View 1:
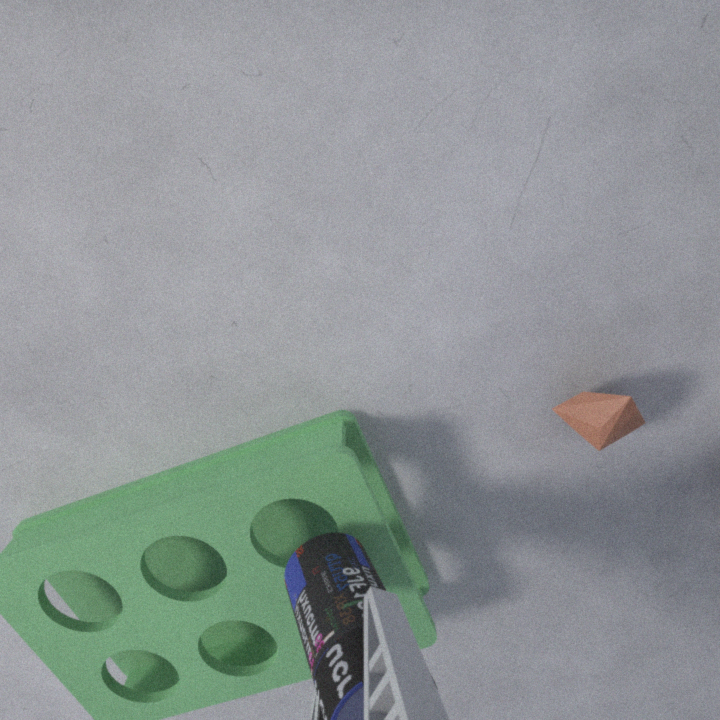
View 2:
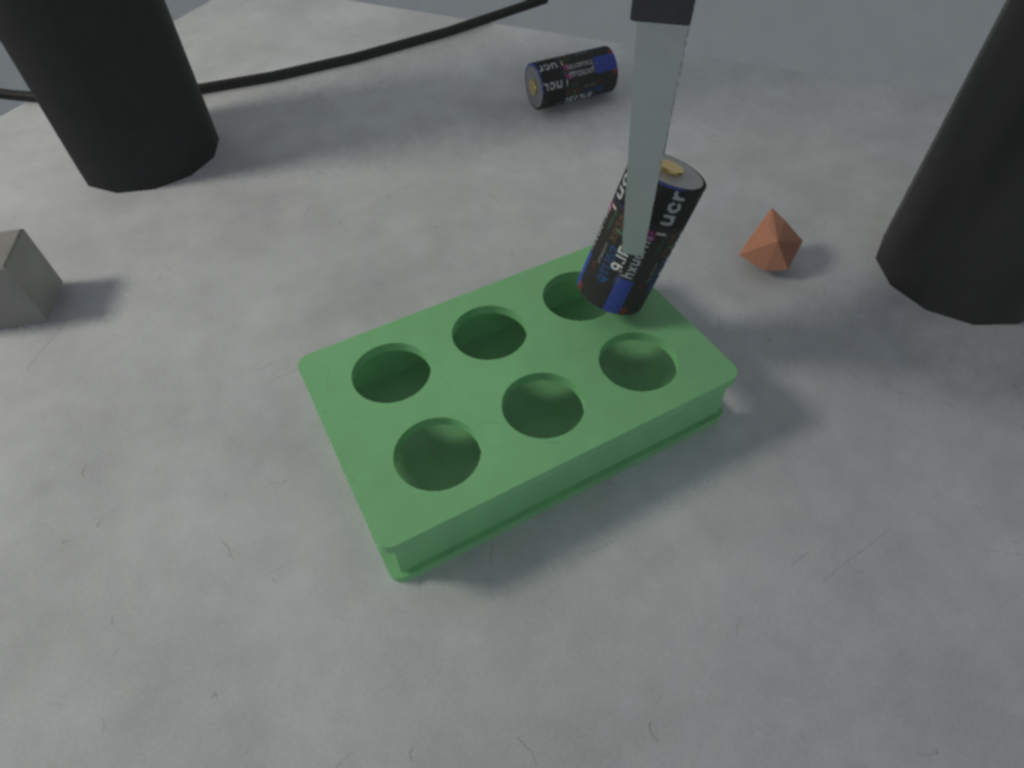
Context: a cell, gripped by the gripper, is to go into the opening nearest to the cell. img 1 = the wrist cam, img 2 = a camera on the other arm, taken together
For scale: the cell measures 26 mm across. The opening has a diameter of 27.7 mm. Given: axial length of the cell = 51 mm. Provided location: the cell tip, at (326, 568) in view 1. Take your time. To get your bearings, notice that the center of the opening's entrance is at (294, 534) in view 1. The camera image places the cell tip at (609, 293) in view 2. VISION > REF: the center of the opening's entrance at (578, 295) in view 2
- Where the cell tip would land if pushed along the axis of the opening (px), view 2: (608, 305)
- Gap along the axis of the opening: 6.3 mm
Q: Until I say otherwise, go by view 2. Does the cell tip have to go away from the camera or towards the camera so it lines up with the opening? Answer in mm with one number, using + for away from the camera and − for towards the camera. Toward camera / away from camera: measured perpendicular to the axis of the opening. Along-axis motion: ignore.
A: 4.3
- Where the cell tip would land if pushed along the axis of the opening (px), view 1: (327, 553)
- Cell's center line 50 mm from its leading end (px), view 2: (669, 169)
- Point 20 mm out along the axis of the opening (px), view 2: (581, 254)
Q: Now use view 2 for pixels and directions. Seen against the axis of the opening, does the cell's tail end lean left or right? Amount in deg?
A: Right, 16 deg
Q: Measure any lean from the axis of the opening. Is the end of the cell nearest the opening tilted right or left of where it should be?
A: left
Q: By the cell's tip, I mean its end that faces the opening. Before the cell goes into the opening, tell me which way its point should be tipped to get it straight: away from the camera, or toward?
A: Away
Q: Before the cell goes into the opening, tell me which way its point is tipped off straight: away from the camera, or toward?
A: Toward
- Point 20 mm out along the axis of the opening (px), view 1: (286, 585)
